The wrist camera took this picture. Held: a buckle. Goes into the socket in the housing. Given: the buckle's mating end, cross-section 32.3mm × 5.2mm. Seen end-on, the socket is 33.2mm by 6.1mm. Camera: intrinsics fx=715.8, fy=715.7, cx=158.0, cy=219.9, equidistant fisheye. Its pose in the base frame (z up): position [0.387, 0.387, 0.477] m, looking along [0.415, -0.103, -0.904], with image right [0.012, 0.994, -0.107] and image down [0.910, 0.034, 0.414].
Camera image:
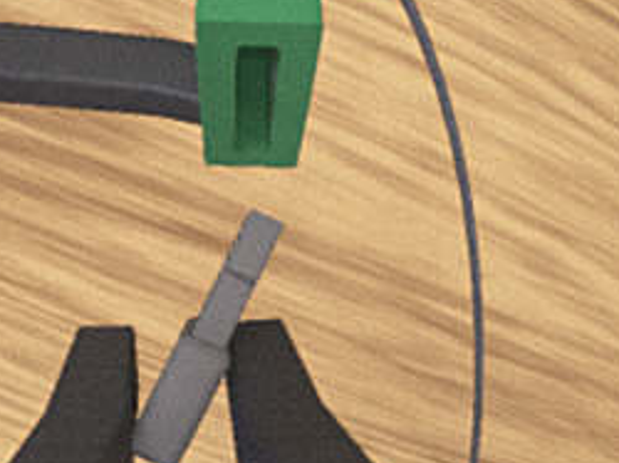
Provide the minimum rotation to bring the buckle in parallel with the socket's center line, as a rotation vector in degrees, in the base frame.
[-17, -16, 17]
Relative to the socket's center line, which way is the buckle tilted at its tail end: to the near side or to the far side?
Far side
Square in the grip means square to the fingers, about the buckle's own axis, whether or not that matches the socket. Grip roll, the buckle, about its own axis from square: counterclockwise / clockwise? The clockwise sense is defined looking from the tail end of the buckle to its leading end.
Counterclockwise
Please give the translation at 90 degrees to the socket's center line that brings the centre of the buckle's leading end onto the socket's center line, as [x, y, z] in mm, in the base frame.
[-8.2, -1.9, 8.0]
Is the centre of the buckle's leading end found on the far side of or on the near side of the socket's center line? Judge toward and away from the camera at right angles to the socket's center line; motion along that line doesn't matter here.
Far side
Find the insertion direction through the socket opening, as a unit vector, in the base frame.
[-0.70, 0.00, -0.71]
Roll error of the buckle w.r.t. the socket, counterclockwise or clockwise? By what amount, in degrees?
5° clockwise
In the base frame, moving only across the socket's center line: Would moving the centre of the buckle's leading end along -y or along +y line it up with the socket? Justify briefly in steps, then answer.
Move right ≈ -1.4 mm, along [-0.03, 1.00, 0.03]
Move to the far side ≈ -11.5 mm, along [0.71, 0.04, -0.70]
y: -1.4 × 1.0 + -11.5 × 0.04 = -1.9 mm
Final answer: -y
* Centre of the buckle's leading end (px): (262, 221)
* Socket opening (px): (254, 106)
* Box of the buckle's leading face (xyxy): [244, 208, 285, 231]
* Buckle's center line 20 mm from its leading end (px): (208, 332)
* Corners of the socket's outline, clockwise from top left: (235, 45), (280, 46), (268, 154), (234, 153)
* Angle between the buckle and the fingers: 71°
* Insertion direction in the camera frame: [0.07, -0.93, 0.35]
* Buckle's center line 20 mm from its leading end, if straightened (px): (259, 342)
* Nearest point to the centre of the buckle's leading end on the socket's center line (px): (253, 193)
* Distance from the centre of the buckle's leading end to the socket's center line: 11.6 mm
